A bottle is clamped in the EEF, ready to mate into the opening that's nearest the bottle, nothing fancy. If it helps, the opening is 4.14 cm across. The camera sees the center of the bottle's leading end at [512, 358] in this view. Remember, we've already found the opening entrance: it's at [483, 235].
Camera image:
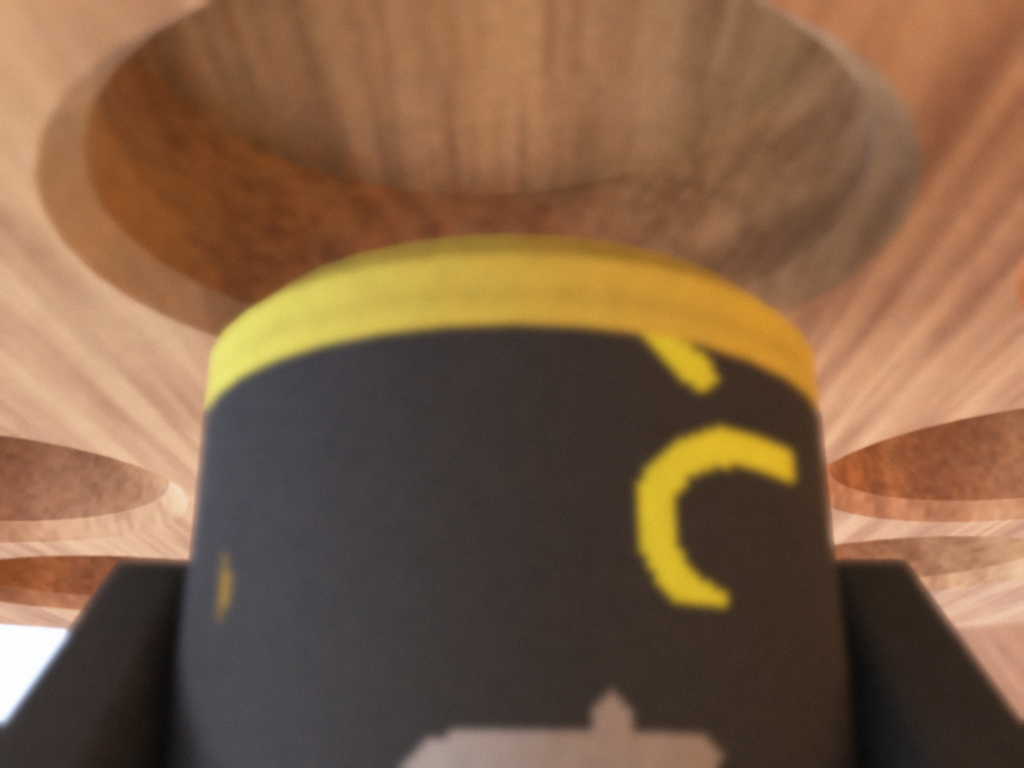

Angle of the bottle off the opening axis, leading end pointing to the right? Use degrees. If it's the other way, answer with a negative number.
1.3
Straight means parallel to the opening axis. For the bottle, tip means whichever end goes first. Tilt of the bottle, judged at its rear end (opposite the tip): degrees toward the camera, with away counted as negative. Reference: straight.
2.5°
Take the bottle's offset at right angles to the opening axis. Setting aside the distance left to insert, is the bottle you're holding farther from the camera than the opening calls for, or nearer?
Farther
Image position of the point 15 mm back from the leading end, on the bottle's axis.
[512, 632]
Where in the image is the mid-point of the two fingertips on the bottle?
[512, 720]
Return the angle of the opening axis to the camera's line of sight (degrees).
63.7°
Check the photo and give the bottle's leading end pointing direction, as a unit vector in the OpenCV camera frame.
[0.00, -0.93, 0.37]
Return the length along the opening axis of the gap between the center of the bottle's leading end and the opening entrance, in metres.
0.0060 m
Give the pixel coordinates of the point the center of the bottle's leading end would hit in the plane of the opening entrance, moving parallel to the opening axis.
[510, 259]
